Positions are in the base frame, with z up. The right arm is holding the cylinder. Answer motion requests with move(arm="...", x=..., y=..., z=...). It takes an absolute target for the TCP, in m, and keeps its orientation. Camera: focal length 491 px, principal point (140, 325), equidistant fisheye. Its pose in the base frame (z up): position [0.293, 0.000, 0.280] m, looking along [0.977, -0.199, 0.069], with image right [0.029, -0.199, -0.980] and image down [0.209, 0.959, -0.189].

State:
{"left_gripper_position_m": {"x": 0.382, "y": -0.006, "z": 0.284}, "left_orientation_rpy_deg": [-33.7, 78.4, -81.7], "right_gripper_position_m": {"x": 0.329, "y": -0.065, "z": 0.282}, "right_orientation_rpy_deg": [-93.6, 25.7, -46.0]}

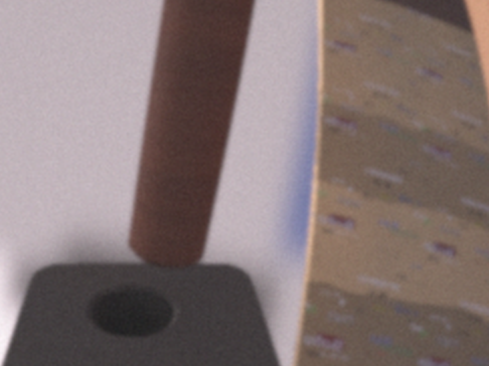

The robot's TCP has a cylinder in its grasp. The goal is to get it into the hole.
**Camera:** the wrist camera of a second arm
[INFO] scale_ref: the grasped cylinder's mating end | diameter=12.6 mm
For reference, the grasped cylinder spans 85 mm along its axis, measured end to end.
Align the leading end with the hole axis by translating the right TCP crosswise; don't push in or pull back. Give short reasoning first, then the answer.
Now at {"x": 0.329, "y": -0.065, "z": 0.282}
Move by {"x": -0.002, "y": 0.003, "z": 0.005}
x: 0.329 - 0.002 = 0.327
y: -0.065 + 0.003 = -0.062
z: 0.282 + 0.005 = 0.287
So: move(arm="right", x=0.327, y=-0.062, z=0.287)
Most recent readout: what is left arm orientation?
[-33.7, 78.4, -81.7]
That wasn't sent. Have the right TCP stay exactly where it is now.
move(arm="right", x=0.329, y=-0.065, z=0.282)
